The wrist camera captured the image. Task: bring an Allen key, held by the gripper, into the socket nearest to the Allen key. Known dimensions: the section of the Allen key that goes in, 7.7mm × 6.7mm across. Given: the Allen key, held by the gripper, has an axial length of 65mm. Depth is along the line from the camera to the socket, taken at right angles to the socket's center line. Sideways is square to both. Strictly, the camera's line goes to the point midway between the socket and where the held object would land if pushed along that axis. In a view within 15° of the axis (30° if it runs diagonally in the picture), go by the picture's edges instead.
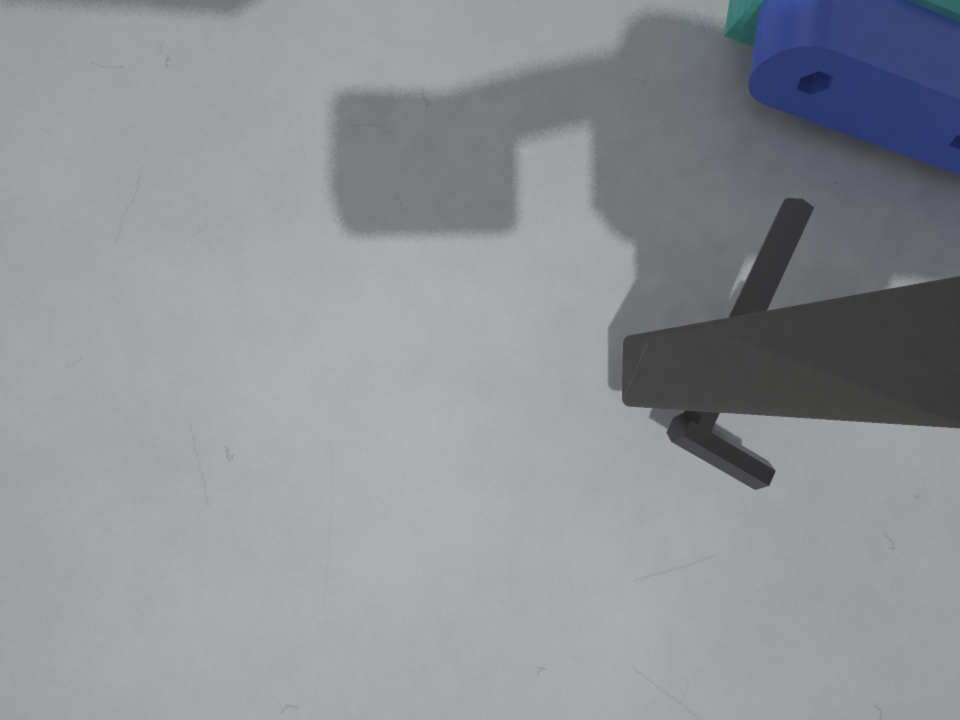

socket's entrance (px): [814, 83]
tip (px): [797, 205]
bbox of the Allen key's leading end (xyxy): [783, 198, 811, 212]
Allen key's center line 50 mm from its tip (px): [712, 389]
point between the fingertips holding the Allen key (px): [700, 374]
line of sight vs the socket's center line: 51°
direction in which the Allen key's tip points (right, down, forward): [0.46, -0.88, 0.12]
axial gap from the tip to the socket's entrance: 37.1 mm
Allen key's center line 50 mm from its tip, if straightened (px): [773, 408]
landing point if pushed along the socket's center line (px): [813, 72]
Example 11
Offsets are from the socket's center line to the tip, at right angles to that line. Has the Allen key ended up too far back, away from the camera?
No
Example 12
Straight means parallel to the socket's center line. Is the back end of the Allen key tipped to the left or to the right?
left
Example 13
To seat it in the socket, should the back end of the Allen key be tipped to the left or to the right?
right
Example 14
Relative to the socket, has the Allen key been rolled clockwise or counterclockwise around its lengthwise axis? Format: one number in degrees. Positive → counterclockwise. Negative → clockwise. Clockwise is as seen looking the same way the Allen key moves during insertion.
-6
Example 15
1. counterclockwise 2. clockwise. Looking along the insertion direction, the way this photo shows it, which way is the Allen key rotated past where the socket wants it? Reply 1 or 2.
2
